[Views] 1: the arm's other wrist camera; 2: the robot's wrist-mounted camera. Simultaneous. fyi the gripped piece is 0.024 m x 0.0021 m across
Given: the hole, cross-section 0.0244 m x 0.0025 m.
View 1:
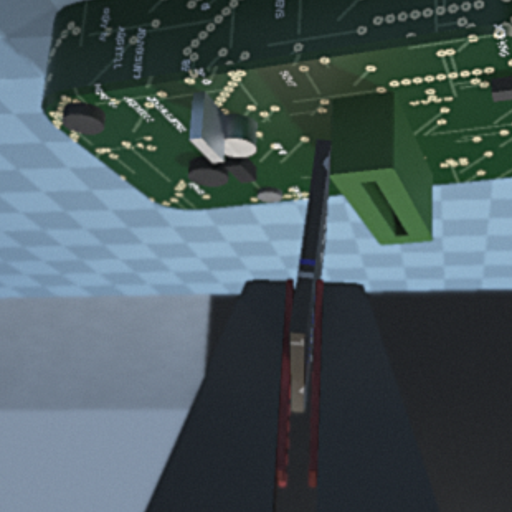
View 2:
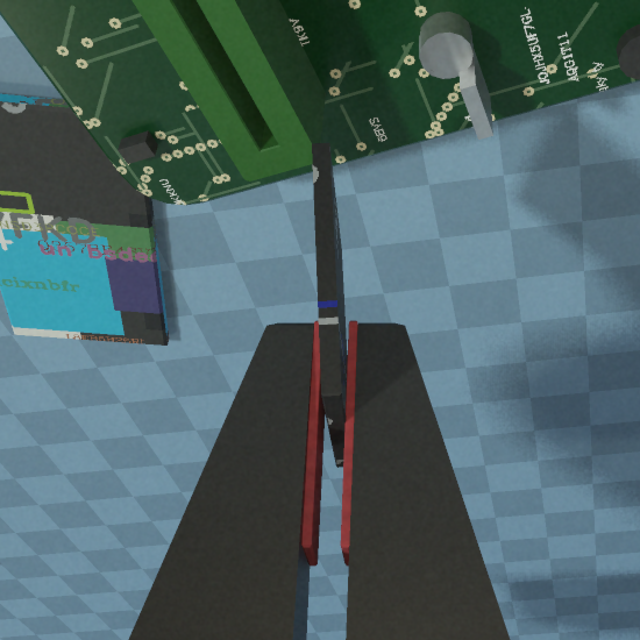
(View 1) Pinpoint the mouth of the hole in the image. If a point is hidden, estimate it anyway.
(386, 211)
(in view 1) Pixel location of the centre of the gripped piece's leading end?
(321, 192)
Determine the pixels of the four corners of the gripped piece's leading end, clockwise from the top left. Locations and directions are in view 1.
(316, 138), (331, 139), (326, 238), (313, 236)
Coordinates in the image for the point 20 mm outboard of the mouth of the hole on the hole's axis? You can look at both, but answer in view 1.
(385, 320)
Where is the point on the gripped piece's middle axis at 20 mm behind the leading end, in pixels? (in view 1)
(307, 300)
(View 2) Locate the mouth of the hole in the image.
(224, 70)
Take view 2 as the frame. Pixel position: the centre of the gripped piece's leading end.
(328, 199)
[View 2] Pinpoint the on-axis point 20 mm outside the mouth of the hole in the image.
(199, 182)
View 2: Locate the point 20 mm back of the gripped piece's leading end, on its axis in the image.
(334, 340)
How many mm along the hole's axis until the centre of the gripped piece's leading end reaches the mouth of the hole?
4 mm
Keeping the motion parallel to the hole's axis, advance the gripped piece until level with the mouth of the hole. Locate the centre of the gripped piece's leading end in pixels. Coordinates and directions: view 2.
(329, 177)
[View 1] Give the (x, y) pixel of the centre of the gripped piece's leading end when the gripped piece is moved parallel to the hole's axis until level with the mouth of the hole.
(322, 167)
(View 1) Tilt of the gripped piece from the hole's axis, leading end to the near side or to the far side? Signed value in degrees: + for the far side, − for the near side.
15
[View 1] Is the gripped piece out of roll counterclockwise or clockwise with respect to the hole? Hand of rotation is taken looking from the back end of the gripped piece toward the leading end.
Clockwise
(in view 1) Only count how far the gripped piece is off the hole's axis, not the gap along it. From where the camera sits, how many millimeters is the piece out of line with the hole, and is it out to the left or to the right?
11 mm, to the left
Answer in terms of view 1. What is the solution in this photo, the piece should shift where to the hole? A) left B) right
B
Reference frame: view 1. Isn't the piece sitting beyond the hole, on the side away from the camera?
No
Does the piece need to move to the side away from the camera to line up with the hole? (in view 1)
Yes
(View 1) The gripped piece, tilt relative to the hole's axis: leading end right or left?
Right
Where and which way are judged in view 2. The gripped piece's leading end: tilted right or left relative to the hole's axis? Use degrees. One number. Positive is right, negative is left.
-7
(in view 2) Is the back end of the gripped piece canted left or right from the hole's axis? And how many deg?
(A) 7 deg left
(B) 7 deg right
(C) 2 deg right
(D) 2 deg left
B
